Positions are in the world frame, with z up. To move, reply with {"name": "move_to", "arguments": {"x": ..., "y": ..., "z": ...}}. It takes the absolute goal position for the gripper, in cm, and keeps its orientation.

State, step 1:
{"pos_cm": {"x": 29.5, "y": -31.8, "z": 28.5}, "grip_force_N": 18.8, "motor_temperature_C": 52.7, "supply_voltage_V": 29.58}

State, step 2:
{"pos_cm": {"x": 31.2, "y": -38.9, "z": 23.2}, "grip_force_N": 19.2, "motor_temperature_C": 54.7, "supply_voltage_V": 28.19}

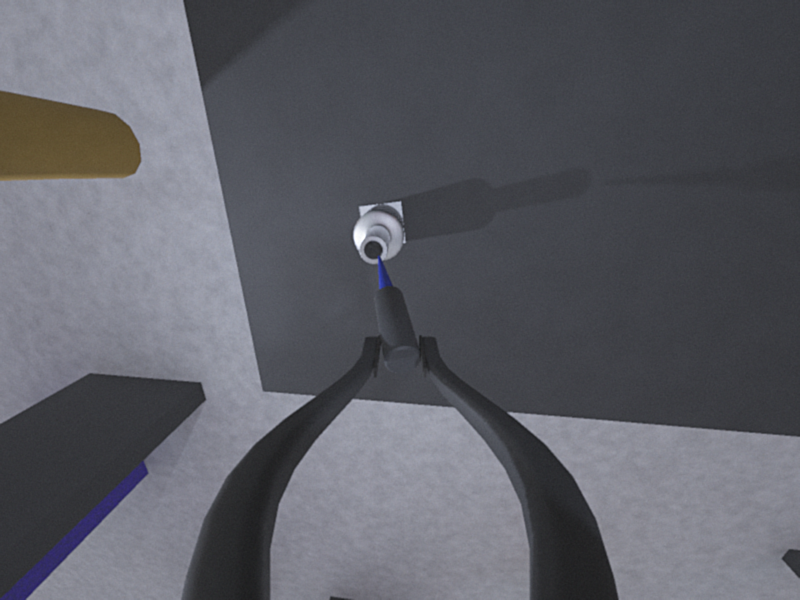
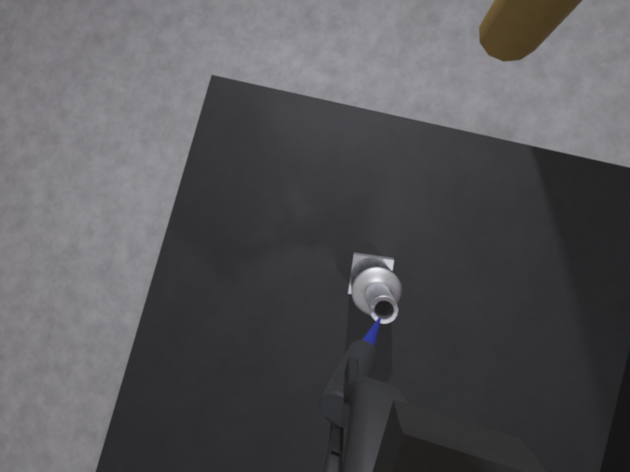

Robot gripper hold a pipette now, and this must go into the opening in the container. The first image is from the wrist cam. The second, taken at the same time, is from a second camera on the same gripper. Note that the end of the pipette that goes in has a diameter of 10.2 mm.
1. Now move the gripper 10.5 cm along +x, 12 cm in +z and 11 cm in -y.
{"name": "move_to", "arguments": {"x": 41.7, "y": -49.9, "z": 35.2}}

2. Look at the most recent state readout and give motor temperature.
54.7 C
